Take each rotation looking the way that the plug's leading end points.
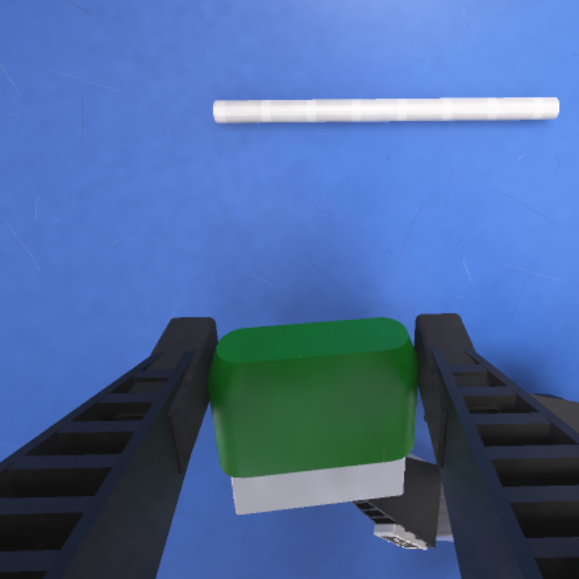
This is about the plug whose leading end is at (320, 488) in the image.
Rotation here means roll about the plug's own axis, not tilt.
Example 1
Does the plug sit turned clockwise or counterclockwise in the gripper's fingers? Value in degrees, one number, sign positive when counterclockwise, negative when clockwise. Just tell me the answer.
+5
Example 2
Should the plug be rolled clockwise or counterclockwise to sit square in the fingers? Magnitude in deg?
Clockwise, 5°
